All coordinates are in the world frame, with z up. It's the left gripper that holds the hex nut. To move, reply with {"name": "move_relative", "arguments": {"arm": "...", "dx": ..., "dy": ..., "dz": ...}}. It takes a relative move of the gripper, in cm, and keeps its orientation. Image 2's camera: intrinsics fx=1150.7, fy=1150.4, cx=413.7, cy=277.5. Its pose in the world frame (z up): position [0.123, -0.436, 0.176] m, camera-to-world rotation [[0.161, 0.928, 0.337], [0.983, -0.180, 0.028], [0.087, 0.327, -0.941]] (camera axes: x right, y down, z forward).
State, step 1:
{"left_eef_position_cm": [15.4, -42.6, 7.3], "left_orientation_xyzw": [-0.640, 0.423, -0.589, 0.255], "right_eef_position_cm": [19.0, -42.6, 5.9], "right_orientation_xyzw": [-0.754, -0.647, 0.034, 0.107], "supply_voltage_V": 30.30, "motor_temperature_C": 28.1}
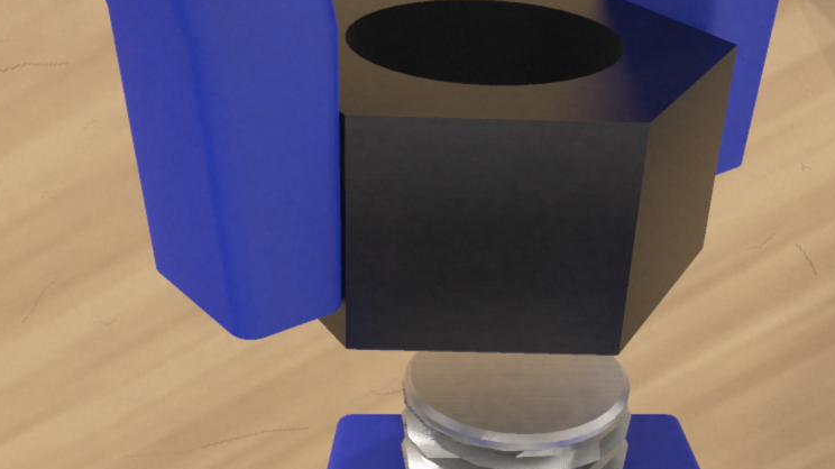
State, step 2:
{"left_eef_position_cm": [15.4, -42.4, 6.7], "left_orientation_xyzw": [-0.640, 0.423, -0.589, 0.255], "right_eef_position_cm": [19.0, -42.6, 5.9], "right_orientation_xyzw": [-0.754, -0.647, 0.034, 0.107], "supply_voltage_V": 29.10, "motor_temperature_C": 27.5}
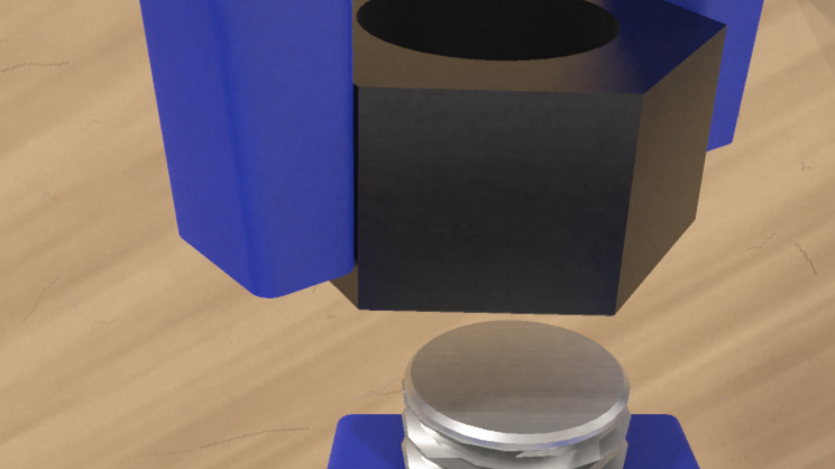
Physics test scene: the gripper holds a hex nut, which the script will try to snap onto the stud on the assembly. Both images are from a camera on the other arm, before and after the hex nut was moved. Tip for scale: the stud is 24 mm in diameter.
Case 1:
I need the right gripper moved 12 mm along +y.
{"name": "move_relative", "arguments": {"arm": "right", "dx": 0.0, "dy": 1.2, "dz": 0.0}}
